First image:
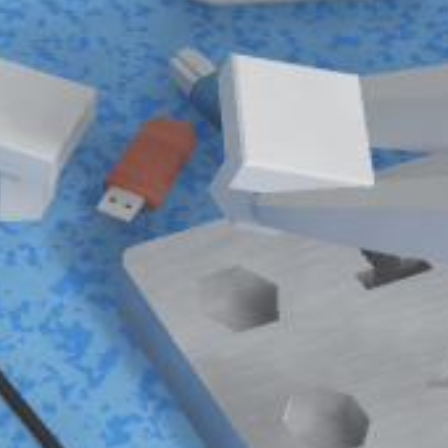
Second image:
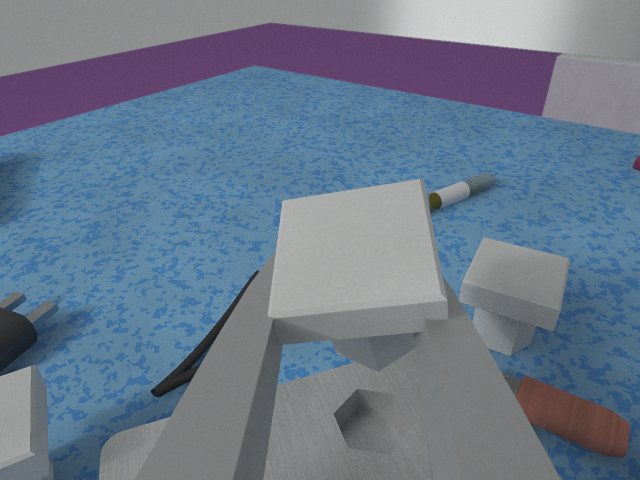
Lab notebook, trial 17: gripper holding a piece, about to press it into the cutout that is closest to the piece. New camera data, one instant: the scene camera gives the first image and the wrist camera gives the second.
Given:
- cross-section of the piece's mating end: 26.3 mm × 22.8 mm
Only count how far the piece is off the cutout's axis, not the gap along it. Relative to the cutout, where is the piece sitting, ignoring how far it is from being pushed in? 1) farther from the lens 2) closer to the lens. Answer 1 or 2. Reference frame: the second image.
1
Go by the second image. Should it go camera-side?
Yes.
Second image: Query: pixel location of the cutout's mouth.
(372, 419)
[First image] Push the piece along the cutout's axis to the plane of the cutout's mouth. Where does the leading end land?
(235, 299)
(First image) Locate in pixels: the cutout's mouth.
(238, 298)
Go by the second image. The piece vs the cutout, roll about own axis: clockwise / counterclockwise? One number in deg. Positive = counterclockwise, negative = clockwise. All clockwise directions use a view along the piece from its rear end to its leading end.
-22.6
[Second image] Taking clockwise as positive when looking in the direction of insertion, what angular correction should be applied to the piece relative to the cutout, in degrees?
-22.6°
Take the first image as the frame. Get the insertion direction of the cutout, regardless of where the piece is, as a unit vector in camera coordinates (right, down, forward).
[-0.01, 0.81, 0.58]
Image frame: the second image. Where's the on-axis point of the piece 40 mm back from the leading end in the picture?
(351, 240)
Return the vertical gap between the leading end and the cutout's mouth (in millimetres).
40.6 mm
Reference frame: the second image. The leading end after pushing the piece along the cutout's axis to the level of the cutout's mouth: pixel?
(371, 417)
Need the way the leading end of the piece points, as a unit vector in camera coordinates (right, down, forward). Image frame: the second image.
[0.23, 0.67, 0.71]
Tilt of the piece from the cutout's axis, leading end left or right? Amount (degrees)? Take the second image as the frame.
right, 9.7°
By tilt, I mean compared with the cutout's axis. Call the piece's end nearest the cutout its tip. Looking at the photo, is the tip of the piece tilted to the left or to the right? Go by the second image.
To the right.
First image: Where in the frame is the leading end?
(250, 199)
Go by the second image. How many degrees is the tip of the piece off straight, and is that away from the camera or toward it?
14.4°, away from the camera
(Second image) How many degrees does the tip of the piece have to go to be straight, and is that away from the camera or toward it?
14.4°, toward the camera
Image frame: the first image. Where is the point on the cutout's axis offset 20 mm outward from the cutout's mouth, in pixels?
(245, 250)
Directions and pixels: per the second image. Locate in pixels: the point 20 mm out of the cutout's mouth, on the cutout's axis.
(374, 380)
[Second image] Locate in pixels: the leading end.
(376, 331)
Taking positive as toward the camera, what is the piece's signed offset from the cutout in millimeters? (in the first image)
+0.6 mm
